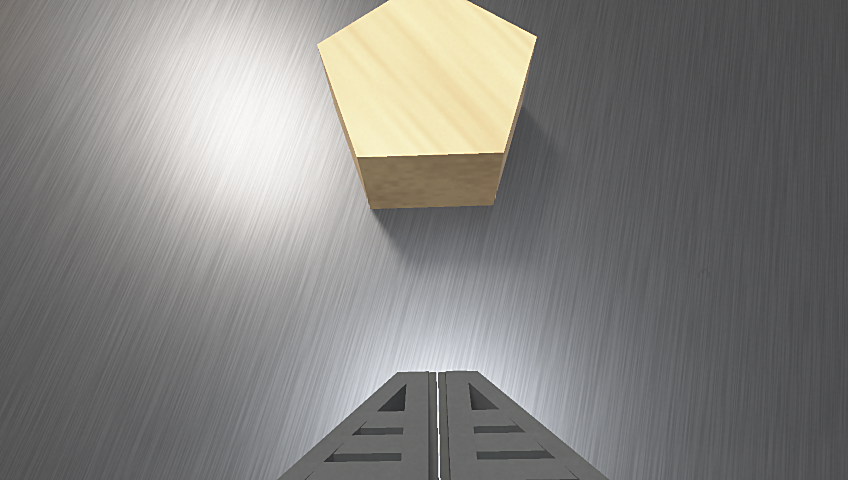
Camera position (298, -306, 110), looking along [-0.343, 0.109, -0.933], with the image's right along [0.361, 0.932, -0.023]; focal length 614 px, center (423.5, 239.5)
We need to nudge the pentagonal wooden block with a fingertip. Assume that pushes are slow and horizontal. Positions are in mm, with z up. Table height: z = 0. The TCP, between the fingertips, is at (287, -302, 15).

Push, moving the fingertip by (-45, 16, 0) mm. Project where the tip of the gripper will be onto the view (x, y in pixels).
(427, 120)

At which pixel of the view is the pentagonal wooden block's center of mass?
(428, 104)

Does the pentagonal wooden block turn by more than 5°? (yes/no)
no
